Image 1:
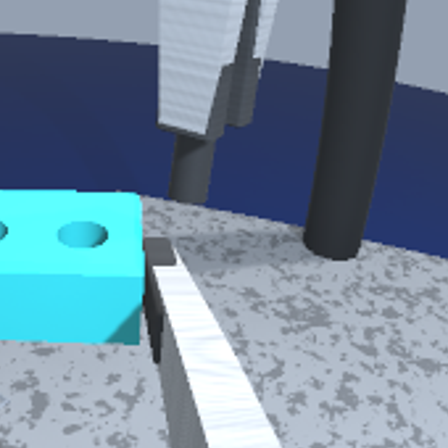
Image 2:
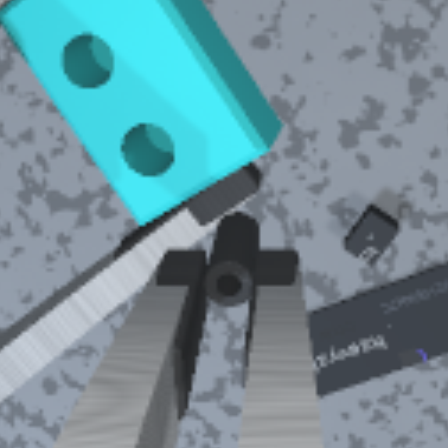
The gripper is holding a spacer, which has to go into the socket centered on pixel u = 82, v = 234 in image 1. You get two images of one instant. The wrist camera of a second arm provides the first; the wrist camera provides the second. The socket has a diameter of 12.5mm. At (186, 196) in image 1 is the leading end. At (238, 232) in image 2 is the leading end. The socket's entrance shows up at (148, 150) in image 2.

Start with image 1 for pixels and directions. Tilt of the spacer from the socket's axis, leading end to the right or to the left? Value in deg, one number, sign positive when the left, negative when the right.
4

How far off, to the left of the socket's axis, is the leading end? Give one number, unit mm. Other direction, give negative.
-25

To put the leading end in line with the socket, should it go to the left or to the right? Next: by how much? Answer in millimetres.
25 mm left

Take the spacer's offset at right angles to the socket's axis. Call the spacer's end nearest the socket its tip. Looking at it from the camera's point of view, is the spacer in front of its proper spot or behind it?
behind

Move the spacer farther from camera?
No

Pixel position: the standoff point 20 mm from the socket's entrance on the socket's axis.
(82, 158)

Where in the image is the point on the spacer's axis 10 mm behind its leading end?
(192, 158)

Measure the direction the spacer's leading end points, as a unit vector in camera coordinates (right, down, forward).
[-0.06, 0.87, 0.49]

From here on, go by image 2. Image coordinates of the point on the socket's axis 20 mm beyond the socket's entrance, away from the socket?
(118, 179)

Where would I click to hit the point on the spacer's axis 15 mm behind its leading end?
(233, 260)

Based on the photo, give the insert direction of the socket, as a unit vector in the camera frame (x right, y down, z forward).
[0.11, -0.43, 0.89]

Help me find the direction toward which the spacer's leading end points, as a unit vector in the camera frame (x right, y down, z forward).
[-0.03, -0.44, 0.90]

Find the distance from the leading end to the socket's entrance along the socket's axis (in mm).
6

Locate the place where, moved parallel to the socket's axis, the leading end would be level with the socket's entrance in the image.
(243, 222)

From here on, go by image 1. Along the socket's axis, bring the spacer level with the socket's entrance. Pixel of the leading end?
(184, 217)

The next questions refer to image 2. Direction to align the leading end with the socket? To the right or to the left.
Left

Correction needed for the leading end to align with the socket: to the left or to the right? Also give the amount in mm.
21 mm left
